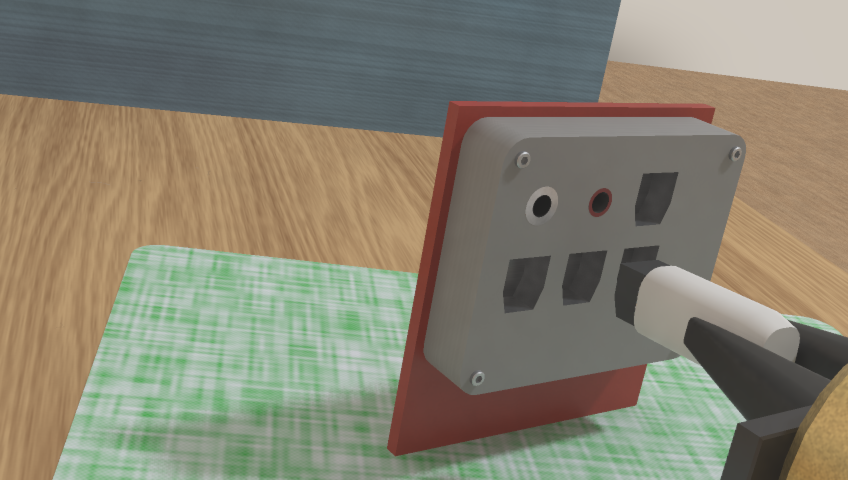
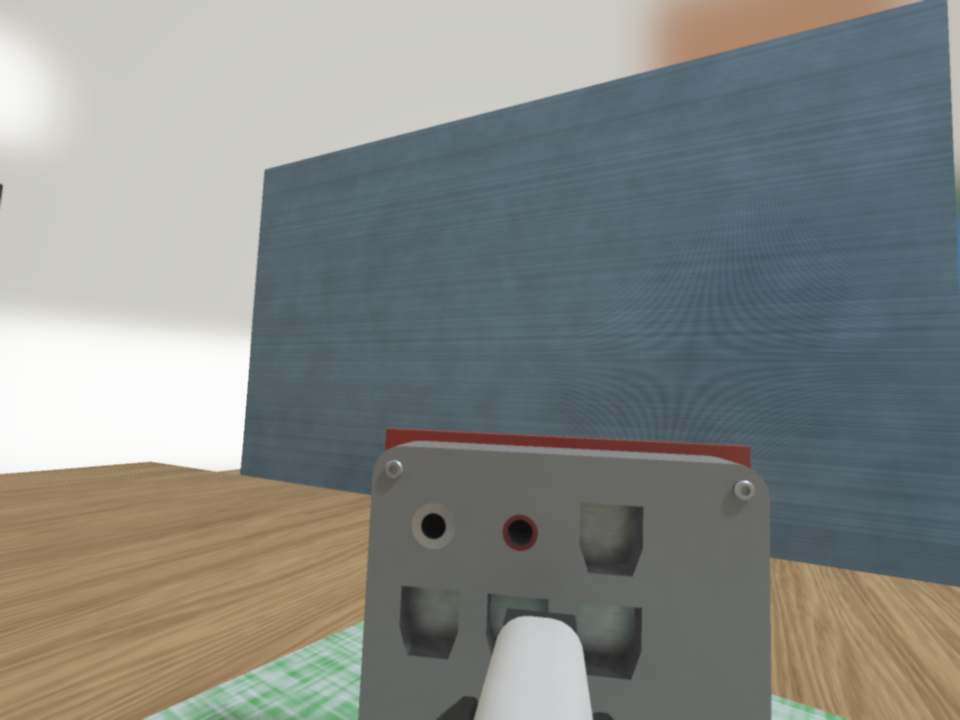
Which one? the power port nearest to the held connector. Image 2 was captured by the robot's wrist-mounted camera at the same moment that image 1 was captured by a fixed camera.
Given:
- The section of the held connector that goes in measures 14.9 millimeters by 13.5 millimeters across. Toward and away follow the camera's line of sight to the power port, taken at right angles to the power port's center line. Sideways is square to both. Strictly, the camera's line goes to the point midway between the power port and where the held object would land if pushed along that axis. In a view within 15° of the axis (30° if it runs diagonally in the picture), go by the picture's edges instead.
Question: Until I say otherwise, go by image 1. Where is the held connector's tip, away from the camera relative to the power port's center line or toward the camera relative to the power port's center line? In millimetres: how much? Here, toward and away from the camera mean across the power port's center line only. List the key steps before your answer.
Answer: Image 1: tip at (633, 288), power port at (582, 278)
Image 2: tip at (539, 651), power port at (516, 631)
Let g be the gap along the axis, d the offset away from image 1's camera, and s the offset downward in image 1
s ≈ -4.7 mm
In image 1 it looks 12.6 mm out along the axis: 0.76 g + 0.65 d + 0.01 s = 12.6
In image 2 it looks 4.9 mm across the axis (right is positive): 0.93 d - 0.36 s = 4.9
Solving: g = 13.7 mm, d = 3.4 mm
Answer: away, 3.4 mm
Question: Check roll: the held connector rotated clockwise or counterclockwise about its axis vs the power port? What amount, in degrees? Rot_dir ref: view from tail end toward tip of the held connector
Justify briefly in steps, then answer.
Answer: Across its tip, its midline runs from (628, 314) to (638, 261)
Matched to the power port, that would run from (628, 314) to (638, 261)
So it's rolled about 0°
Answer: 0°
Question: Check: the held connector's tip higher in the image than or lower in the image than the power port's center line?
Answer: higher
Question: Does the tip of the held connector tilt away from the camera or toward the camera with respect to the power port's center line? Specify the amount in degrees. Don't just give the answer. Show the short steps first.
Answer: Tip at (633, 288)
10 mm back along its center line: (660, 301)
If it were straight, that would be at (660, 304)
The difference has a component of 1.2 px toward the camera
At about 2.37 px/mm, that's 1.2 / 2.37 = 0.5 mm
Its tail end leans asin(0.5 / 10) = 3° that way, so its tip points away from the camera
Answer: away, 3°
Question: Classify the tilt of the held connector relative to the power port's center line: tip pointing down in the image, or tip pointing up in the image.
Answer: down
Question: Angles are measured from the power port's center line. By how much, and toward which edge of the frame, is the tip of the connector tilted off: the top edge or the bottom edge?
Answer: 3° toward the bottom edge
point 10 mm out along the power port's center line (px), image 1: (607, 293)
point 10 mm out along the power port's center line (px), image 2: (514, 653)
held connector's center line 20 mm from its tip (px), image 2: (536, 703)
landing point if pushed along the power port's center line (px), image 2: (540, 621)
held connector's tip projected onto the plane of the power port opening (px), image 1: (598, 267)
